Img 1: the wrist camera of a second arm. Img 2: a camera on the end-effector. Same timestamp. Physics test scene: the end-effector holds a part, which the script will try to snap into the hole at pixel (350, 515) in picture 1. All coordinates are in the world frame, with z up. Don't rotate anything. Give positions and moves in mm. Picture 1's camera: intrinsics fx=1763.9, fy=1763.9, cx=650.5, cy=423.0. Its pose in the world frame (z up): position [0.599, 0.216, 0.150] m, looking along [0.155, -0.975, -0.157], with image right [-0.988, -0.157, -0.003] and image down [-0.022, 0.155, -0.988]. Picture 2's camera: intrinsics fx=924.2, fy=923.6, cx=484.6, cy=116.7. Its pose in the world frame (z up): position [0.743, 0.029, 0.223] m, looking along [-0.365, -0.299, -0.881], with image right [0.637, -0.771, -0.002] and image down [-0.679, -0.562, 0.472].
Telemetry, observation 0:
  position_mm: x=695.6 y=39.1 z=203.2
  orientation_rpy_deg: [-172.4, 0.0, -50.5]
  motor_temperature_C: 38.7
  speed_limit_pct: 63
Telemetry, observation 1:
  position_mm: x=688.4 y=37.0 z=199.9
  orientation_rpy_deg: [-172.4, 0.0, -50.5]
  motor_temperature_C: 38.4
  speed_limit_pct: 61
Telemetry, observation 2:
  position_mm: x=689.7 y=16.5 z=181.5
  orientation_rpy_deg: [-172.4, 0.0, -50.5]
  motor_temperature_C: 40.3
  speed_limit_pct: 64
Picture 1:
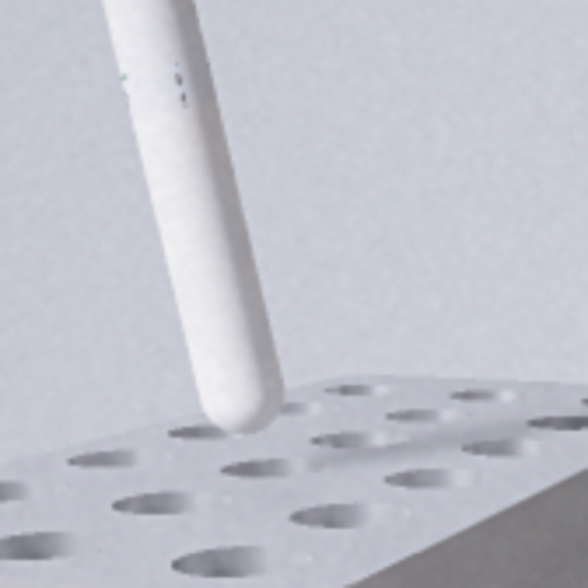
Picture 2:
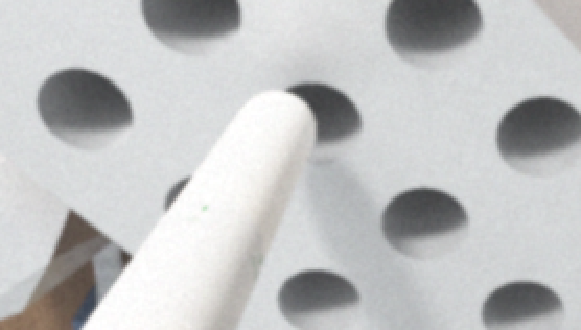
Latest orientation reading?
[-172.4, 0.0, -50.5]
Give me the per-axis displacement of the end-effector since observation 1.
x=1.3 y=-20.5 z=-18.4
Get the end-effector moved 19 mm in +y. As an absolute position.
x=689.7 y=35.5 z=181.5
